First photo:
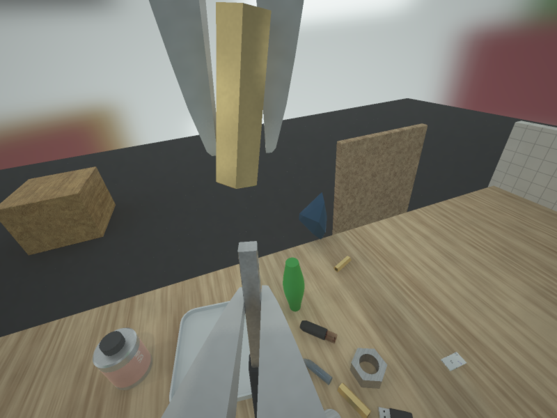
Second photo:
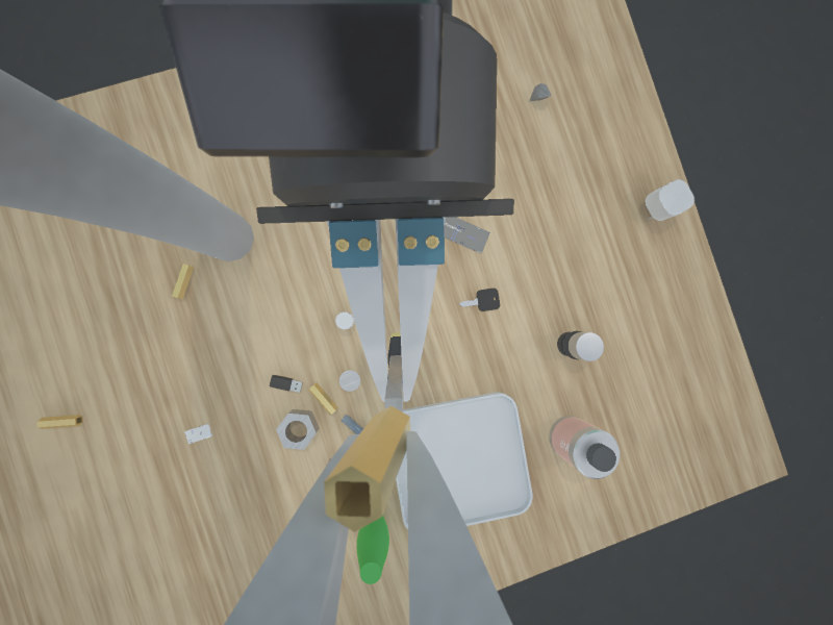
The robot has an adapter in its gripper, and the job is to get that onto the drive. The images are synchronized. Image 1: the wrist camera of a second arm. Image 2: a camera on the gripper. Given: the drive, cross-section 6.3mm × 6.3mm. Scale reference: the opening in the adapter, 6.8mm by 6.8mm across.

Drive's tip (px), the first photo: (247, 246)
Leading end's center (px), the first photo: (237, 179)
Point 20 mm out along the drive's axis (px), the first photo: (241, 191)
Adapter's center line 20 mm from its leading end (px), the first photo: (240, 106)
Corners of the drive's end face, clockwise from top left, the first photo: (239, 242), (257, 241), (256, 250), (237, 252)
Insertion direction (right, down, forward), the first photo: [0.04, 0.92, 0.38]
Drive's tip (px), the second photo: (393, 406)
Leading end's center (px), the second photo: (392, 426)
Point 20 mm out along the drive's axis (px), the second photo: (391, 433)
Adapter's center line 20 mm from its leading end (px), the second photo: (376, 455)
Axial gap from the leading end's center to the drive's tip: 25.0 mm
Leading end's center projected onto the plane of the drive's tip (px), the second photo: (394, 394)
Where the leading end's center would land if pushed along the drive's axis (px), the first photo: (245, 253)
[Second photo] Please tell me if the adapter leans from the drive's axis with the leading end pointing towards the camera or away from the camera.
Away
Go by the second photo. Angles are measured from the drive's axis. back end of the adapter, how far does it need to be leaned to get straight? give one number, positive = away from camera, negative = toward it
+6°
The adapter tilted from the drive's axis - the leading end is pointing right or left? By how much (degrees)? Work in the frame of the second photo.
9° right
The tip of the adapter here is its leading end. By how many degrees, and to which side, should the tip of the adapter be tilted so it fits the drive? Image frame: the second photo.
9° to the left
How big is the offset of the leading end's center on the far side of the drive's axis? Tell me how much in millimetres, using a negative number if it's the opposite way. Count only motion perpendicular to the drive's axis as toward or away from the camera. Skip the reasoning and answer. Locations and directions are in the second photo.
-4.5
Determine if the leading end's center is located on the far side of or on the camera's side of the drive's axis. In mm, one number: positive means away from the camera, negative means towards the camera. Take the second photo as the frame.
-4.5
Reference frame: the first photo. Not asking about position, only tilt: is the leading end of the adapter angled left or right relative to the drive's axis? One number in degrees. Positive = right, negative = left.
-8
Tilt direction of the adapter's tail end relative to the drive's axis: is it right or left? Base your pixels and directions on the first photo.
Right
